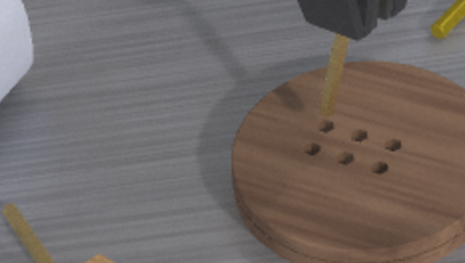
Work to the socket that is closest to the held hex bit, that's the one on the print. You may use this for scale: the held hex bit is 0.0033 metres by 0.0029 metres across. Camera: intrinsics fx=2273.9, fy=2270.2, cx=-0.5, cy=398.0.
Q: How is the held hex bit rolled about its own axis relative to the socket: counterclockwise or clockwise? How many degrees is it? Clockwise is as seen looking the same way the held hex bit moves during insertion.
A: Unclear from this view: probably between 22° clockwise and 18° counterclockwise. I'd look again from closer, or from another side.
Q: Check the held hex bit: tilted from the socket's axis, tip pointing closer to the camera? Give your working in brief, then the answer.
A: If it were straight, the held hex bit would be seen about 45° from end-on
It's seen about 54° from end-on
Its rear end leans 54 - 45 = 9° farther from the camera, so its tip points closer to the camera
Final answer: Yes
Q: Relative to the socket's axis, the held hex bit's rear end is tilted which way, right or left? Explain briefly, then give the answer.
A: Tip at (326, 112)
10 mm back along its center line: (334, 71)
If it were straight, that would be at (324, 76)
The difference has a component of 10.0 px right
At about 5.14 px/mm, that's 10.0 / 5.14 = 1.9 mm
Its rear end leans asin(1.9 / 10) = 11° that way, so its tip points left
Final answer: Right
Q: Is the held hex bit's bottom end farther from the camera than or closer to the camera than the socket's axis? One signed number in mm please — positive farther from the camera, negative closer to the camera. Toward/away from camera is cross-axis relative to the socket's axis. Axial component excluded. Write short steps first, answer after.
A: Tip at (326, 112), socket at (325, 126)
Gap along the axis ≈ 6.1 mm
Pushed straight in, it lands at (327, 134)
Its miss has a component of 7.9 px closer to the camera
Scale that way ≈ 3.52 px/mm
Offset = 7.9 / 3.52 = 2.2 mm
Final answer: -2.2
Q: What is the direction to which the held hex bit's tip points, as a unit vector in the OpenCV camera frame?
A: [-0.06, 0.71, 0.70]
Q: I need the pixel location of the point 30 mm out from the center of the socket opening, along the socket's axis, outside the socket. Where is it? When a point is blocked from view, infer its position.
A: (321, 16)
